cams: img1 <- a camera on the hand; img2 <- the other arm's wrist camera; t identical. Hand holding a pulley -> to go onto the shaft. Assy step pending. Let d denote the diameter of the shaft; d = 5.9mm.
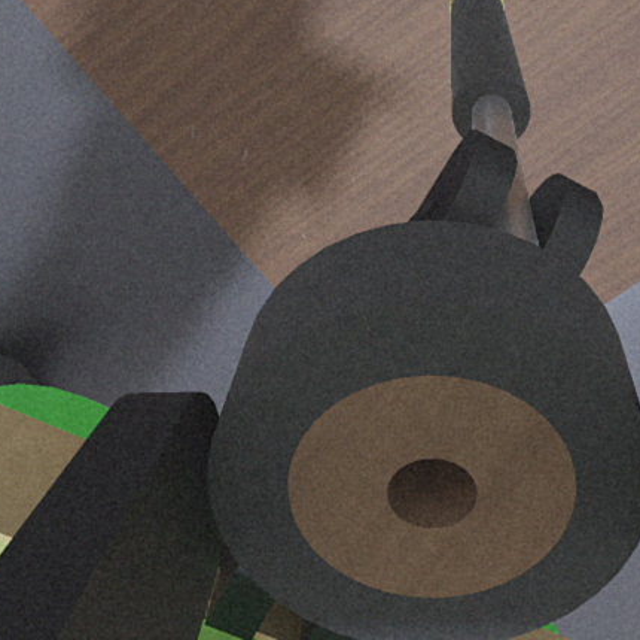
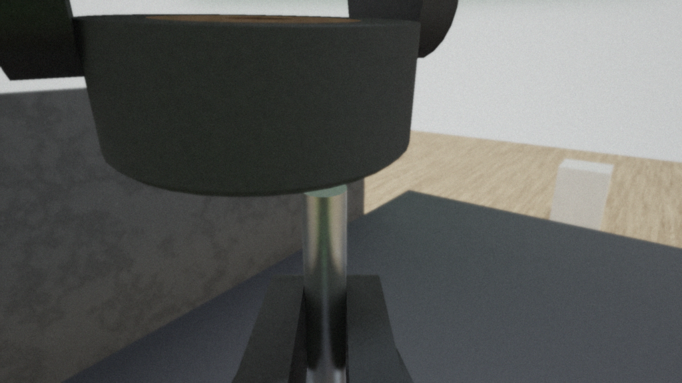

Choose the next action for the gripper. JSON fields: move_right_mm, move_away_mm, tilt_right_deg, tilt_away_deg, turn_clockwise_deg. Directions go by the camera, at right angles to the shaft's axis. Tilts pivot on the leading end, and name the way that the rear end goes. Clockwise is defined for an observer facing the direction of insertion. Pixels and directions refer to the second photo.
{"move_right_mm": 6.6, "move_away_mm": 4.0, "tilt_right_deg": -1, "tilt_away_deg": 2, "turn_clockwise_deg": 0}
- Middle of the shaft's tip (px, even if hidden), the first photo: (520, 324)
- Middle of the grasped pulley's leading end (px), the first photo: (434, 386)
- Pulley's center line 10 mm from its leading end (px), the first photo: (432, 472)
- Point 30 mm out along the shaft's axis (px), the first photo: (558, 592)
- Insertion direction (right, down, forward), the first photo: [0.00, -0.39, 0.92]
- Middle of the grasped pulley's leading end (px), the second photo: (265, 139)
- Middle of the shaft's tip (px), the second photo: (323, 187)
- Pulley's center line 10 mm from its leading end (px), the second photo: (259, 42)
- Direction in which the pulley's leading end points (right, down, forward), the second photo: [-0.02, 0.91, 0.41]
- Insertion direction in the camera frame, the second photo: [0.00, 0.93, 0.38]
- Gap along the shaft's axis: 7.7 mm
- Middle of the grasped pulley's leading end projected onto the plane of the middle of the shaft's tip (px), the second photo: (269, 203)
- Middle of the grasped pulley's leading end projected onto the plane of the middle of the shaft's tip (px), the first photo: (435, 336)
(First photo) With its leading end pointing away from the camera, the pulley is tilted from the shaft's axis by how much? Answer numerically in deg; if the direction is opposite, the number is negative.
-2.0
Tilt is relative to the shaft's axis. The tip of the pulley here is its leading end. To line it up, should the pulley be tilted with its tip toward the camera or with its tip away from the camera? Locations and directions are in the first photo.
Tilt it 2.0° with its tip away from the camera.
